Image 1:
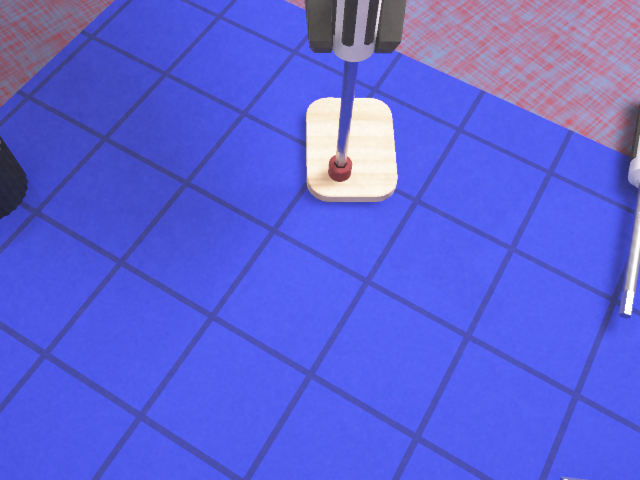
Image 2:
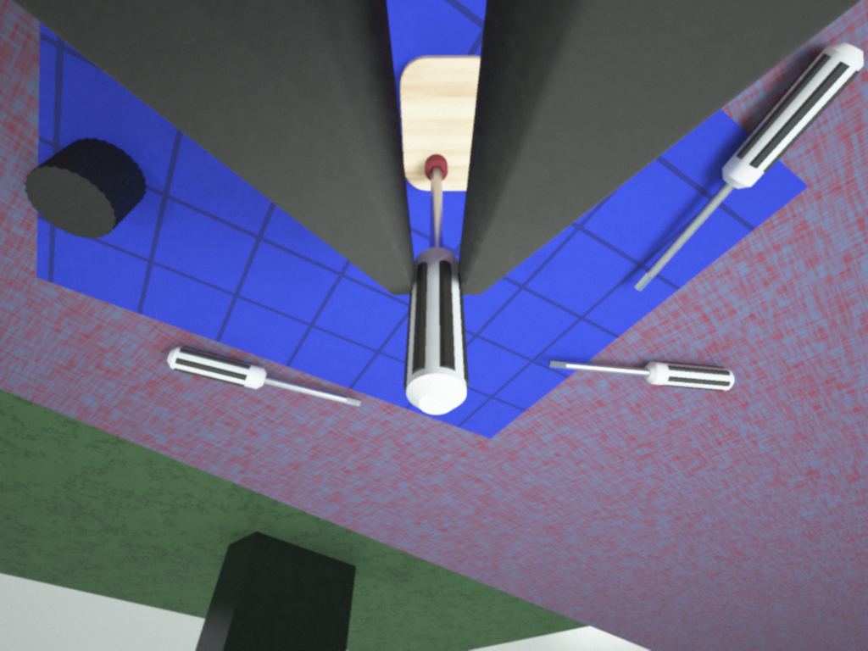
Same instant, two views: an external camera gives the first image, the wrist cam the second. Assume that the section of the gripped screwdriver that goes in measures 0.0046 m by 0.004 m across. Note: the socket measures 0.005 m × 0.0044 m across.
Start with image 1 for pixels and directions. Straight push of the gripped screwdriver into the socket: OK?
Yes. It's lined up and straight, so slide it straight in.
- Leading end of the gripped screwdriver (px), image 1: (340,162)
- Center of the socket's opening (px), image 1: (340,163)
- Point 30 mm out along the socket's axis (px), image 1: (345,116)
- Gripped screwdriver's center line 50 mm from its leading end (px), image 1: (349,78)
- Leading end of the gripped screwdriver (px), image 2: (436,171)
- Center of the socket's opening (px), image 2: (436,171)
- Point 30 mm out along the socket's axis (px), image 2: (436,208)
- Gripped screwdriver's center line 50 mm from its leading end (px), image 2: (436,238)
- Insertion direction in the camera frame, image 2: [0.00, -0.69, 0.73]
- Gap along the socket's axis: 0.2 mm
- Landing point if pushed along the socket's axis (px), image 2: (436,171)
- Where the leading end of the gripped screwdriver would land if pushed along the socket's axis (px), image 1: (340,163)
